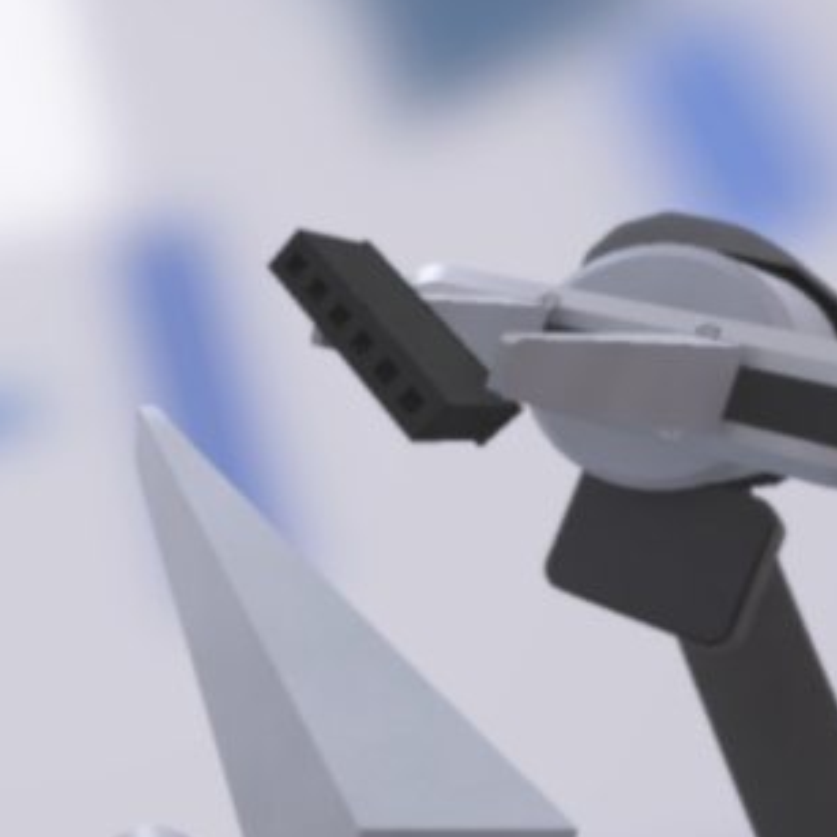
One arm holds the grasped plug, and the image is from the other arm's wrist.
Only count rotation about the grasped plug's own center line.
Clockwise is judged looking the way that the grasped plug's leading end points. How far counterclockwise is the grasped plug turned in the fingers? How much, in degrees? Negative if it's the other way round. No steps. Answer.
+32
